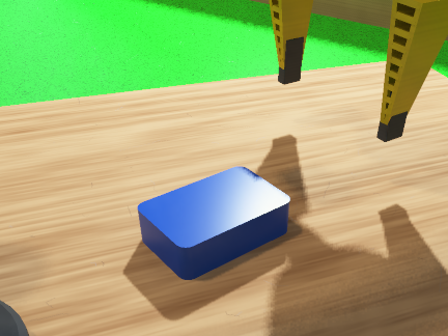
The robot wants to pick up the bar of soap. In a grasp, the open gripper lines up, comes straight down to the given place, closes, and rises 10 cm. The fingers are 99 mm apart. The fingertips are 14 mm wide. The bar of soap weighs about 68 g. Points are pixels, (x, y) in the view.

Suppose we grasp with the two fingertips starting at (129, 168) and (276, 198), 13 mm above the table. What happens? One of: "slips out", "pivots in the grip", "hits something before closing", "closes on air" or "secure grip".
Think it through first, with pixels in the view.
Way in: a finger hits the bar of soap at (276, 188).
Answer: hits something before closing
